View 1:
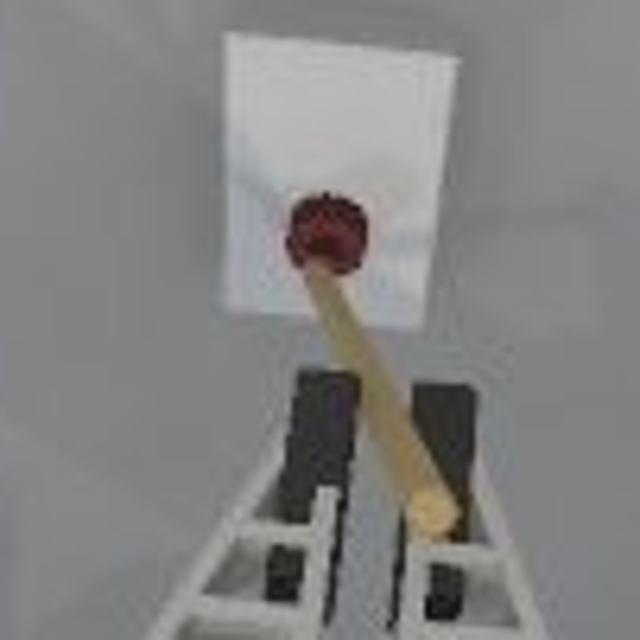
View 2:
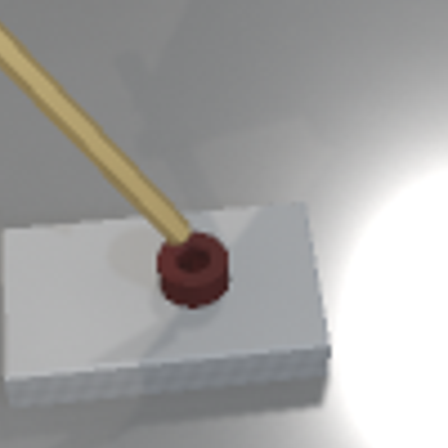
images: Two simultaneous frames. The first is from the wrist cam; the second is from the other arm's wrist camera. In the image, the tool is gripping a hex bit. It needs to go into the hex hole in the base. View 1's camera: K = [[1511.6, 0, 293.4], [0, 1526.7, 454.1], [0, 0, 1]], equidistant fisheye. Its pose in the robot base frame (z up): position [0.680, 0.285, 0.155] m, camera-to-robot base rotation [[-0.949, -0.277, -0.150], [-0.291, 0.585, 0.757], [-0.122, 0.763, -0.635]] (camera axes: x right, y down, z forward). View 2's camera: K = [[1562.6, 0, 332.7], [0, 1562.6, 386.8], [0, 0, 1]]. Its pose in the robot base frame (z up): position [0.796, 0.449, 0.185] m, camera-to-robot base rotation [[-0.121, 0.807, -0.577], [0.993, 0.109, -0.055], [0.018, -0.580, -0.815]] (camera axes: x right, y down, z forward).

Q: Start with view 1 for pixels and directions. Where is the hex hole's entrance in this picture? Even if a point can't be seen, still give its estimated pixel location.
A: (325, 249)
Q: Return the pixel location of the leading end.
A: (316, 274)
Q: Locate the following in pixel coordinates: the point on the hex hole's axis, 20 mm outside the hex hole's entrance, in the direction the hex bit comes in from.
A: (307, 364)
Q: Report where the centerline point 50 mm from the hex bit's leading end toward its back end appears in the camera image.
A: (369, 383)
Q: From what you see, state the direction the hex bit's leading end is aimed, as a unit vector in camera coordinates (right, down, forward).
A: [-0.08, -0.31, 0.95]
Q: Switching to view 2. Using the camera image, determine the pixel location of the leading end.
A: (182, 235)
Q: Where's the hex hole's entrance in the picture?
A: (192, 258)
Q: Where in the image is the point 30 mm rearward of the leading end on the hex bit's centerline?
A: (42, 89)
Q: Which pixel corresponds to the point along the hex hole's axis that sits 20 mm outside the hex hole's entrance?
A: (184, 161)
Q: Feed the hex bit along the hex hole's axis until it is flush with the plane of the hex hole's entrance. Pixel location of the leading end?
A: (184, 262)
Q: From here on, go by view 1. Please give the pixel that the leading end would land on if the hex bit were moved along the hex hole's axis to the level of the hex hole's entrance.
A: (321, 242)
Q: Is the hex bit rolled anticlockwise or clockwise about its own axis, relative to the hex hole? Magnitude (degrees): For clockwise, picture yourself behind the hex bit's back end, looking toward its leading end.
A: Hard to tell from this view: somewhere between 40.0° clockwise and 6.0° anticlockwise. A closer look or another angle would help.
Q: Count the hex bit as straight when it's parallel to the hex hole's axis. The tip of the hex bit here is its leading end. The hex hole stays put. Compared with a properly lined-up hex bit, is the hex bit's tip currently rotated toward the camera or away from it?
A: The tip is rotated 33.1° away from the camera.
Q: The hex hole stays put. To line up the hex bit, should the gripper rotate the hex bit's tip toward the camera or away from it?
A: Rotate the tip 33.1° toward the camera.
